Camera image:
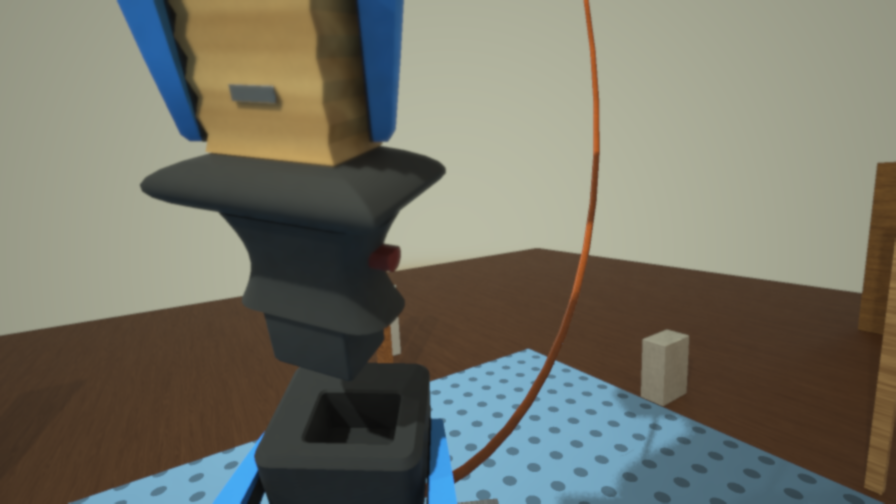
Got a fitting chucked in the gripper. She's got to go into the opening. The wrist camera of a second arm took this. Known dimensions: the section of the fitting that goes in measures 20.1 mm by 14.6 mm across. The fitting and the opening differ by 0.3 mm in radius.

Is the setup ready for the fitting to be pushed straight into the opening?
Not yet. Twist the fitting 18.7° counterclockwise, as seen from its rear end. Move the fitting 2.9 mm right and 2.6 mm towards the camera. Then push it straight in.

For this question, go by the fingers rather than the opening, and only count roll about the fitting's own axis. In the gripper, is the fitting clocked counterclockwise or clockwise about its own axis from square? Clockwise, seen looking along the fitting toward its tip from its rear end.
Clockwise

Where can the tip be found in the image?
(331,350)

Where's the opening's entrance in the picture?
(355,414)

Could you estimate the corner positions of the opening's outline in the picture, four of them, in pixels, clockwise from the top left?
(322,390), (401,392), (393,443), (302,440)

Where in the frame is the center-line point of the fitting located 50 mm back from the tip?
(292,121)

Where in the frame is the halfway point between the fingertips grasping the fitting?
(292,139)

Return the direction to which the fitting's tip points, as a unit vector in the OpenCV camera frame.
[0.00, 0.89, 0.46]

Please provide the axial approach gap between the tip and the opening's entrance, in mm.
18.8 mm

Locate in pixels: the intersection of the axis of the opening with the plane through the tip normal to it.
(346,354)

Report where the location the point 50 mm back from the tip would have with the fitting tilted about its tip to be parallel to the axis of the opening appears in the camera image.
(292,121)

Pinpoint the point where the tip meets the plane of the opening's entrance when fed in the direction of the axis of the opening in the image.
(341,409)
